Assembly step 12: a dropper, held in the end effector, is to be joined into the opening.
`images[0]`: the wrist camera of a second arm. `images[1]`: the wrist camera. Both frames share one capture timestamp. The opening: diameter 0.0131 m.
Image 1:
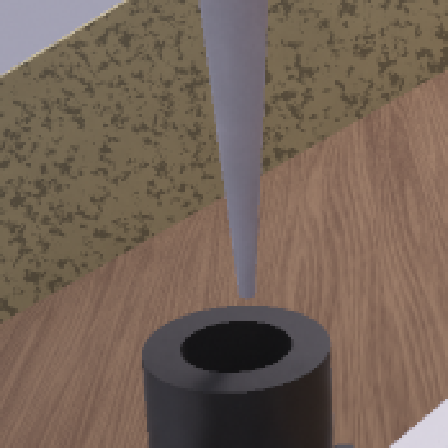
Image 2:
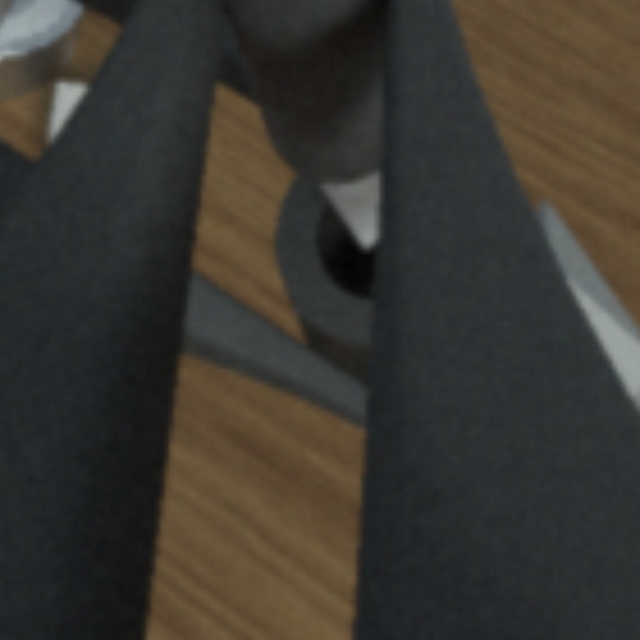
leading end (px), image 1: (247, 295)
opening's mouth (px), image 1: (236, 345)
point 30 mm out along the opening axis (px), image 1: (222, 96)
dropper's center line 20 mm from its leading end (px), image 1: (239, 128)
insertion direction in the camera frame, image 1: [0.02, 0.95, 0.30]
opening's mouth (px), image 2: (376, 236)
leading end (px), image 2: (367, 236)
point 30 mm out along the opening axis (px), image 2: (362, 164)
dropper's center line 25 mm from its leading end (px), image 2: (353, 176)
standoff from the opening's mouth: 6.3 mm
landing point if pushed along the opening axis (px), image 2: (370, 249)
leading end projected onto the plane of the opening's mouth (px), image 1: (249, 344)
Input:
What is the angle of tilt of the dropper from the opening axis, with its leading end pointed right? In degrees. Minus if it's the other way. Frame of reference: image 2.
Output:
0
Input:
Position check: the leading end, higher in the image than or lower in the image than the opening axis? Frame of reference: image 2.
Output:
lower
